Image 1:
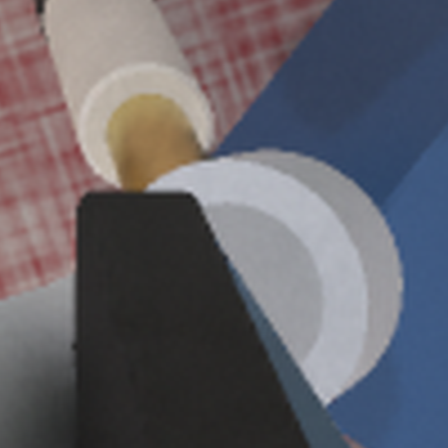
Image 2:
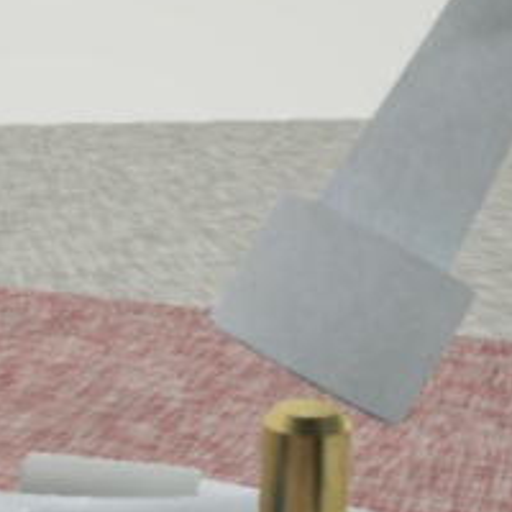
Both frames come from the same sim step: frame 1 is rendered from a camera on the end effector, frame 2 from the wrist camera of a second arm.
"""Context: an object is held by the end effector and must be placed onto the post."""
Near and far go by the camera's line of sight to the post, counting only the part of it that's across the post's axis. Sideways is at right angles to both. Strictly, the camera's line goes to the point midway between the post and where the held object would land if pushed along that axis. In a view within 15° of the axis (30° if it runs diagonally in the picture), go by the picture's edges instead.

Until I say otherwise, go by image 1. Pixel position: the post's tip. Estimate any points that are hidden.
(207, 274)
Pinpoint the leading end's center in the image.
(275, 275)
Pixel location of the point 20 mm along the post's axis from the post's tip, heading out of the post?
(261, 402)
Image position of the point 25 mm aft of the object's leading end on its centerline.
(176, 320)
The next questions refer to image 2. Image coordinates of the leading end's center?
(301, 373)
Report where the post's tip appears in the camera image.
(307, 408)
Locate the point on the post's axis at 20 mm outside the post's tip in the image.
(320, 177)
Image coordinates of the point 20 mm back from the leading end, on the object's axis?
(426, 158)
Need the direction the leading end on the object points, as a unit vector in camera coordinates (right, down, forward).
[-0.48, 0.87, 0.11]
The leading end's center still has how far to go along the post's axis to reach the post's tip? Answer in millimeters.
4 mm
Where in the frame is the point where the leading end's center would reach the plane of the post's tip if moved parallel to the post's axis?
(298, 424)
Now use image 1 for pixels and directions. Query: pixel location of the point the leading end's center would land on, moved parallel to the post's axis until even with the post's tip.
(263, 251)
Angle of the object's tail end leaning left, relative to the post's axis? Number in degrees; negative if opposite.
16
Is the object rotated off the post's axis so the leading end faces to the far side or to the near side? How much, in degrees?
25 degrees to the far side
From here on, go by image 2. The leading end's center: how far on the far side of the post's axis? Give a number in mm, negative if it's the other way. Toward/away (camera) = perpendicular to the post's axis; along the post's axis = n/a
-4
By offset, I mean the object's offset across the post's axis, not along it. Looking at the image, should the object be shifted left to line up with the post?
No
